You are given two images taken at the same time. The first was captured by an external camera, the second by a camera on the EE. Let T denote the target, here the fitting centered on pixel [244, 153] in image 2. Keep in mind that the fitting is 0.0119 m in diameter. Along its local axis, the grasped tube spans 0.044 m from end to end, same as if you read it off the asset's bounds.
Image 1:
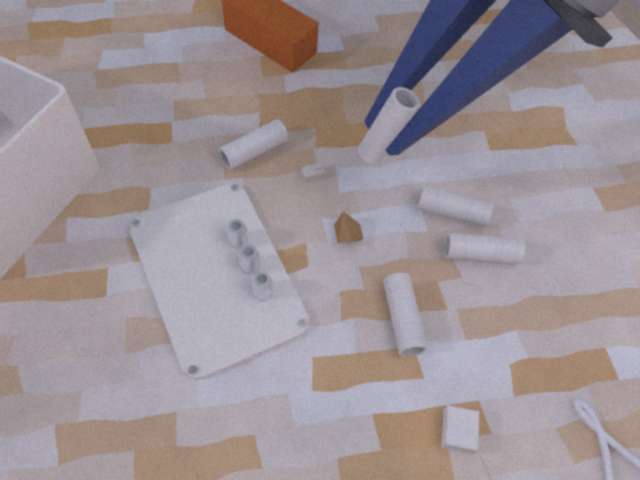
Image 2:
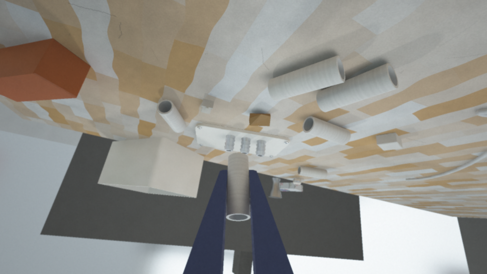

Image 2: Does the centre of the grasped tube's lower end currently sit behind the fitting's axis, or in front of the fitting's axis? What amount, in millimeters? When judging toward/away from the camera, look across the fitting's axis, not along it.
84 mm in front

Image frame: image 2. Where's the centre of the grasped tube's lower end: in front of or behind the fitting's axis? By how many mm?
84 mm in front

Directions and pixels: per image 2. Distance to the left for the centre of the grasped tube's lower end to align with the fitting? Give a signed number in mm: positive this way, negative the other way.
-5

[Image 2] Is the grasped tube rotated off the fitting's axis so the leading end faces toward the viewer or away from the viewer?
away

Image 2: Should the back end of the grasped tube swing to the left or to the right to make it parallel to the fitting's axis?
left

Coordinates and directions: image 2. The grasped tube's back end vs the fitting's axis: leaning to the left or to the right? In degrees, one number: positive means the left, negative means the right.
-7
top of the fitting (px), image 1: [248, 251]
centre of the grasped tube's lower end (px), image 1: [370, 153]
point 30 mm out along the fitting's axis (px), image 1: [245, 223]
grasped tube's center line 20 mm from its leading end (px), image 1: [385, 130]
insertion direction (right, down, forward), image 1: [-0.04, 0.50, 0.86]
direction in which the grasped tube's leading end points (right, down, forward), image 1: [-0.33, 0.52, 0.79]
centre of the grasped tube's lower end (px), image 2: [238, 157]
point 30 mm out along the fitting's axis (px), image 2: [241, 178]
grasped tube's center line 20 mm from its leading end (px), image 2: [238, 182]
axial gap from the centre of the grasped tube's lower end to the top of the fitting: 29 mm
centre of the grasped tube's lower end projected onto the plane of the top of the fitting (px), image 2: [242, 123]
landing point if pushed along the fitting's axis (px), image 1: [364, 183]

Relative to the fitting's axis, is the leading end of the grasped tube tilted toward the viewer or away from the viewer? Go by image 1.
toward

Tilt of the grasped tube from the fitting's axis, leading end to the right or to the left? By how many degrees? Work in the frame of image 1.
17 degrees left
